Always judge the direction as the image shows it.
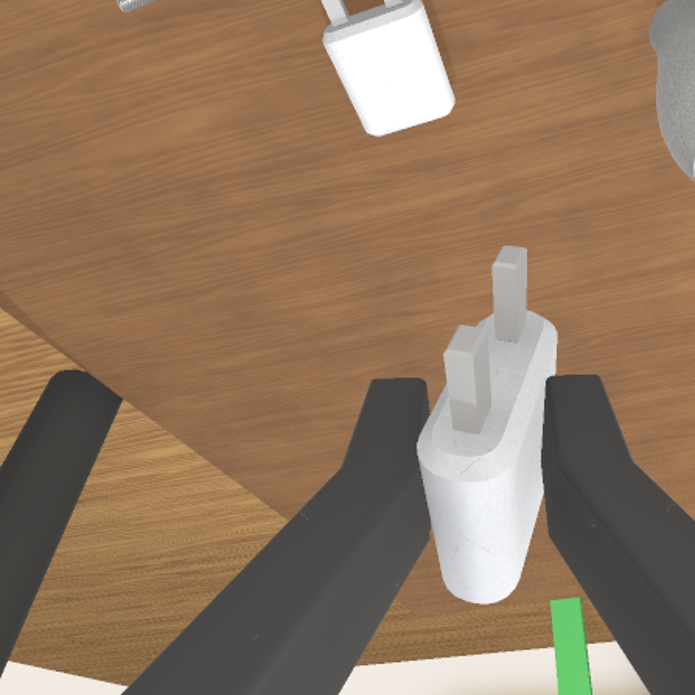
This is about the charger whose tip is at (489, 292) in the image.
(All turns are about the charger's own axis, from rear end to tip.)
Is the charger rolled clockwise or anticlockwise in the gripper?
clockwise

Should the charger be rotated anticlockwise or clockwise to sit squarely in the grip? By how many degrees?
18° anticlockwise
